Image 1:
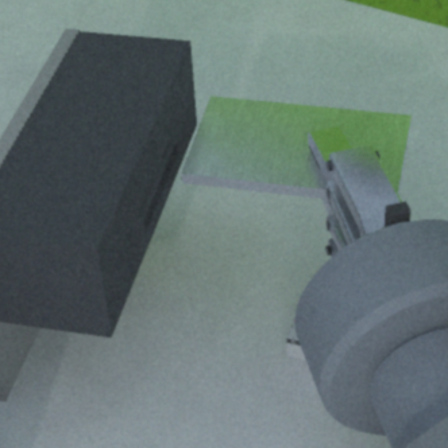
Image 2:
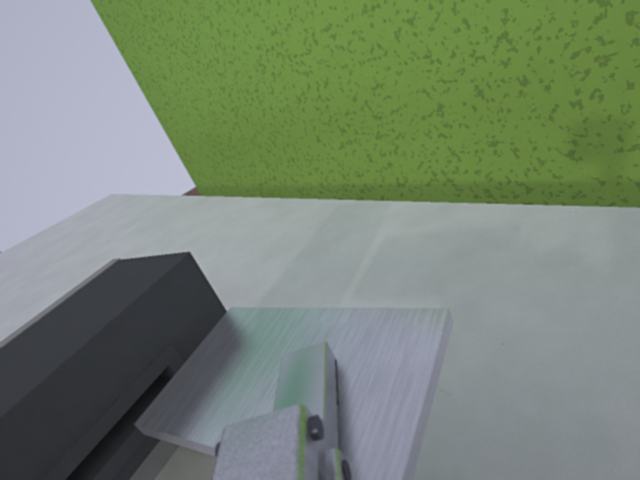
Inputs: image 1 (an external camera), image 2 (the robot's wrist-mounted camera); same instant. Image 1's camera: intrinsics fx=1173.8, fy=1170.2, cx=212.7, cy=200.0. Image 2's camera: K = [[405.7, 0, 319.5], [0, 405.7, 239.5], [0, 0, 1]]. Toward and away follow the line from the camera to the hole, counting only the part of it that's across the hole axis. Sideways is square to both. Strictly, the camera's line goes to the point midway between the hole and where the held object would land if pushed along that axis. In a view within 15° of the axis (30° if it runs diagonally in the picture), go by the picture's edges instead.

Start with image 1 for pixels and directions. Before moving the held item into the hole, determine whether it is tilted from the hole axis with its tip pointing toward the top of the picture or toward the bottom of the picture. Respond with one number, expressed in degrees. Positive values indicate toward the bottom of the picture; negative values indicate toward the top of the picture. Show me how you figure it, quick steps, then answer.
Tip at [196, 138]
50 mm back along its center line: [306, 149]
If it were straight, that would be at [306, 149]
The difference has a component of 0.0 px toward the top of the picture
At about 2.26 px/mm, that's 0.0 / 2.26 = 0.0 mm
Its tail end leans asin(0.0 / 50) = 0° that way
Final answer: 0
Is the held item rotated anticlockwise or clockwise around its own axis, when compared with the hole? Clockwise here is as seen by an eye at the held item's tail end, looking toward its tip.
anticlockwise
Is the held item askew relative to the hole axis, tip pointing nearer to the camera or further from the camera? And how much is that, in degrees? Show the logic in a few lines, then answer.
If it were straight, the held item would be seen about 77° from end-on
It's seen about 77° from end-on
Its tail end leans 77 - 77 = 0°
Final answer: 0 degrees
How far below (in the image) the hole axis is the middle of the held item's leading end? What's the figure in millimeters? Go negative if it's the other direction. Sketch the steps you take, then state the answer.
Tip at [196, 138], hole at [162, 184]
Gap along the axis ≈ 7.2 mm
Pushed straight in, it lands at [181, 136]
Its miss has a component of 49.5 px toward the top of the picture
Scale that way ≈ 2.26 px/mm
Offset = 49.5 / 2.26 = 21.9 mm
Final answer: -21.9
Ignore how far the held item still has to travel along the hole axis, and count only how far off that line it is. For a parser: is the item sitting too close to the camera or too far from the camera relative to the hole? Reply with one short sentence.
It is too far from the camera.
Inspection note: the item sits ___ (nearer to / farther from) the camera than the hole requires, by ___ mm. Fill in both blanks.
Farther from, 24.8 mm
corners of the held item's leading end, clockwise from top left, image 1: [210, 95], [211, 105], [182, 183], [181, 173]
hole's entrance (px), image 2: [114, 439]
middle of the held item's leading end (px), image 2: [192, 363]
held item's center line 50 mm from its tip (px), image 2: [295, 376]
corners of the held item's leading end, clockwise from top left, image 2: [230, 307], [236, 316], [143, 434], [133, 424]
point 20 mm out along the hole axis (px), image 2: [149, 451]
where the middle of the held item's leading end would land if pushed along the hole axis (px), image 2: [180, 361]
